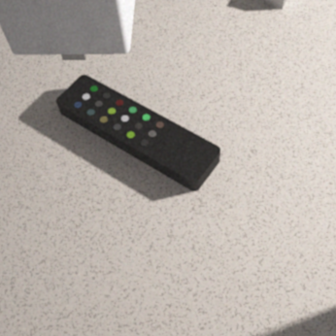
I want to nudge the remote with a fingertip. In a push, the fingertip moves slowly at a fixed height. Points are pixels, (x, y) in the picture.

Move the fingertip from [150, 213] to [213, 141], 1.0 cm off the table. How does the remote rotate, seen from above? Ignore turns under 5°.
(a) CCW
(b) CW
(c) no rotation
a
